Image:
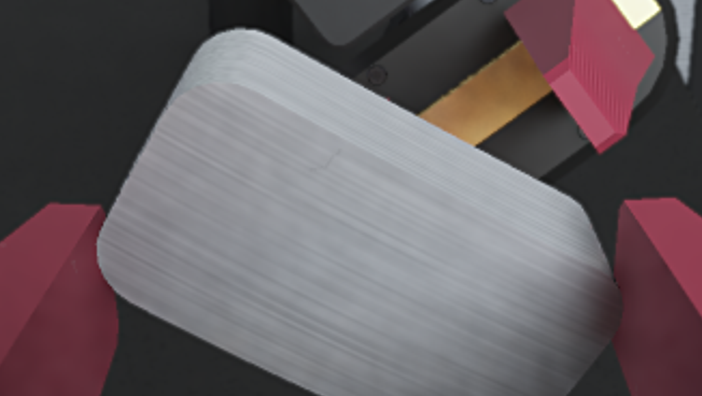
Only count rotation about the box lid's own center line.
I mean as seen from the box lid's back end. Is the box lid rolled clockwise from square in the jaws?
Yes
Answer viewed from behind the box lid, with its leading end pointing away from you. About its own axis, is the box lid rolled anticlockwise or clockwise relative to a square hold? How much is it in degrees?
30.7° clockwise
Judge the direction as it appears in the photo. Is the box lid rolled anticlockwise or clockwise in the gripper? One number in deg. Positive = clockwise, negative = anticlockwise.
30.7
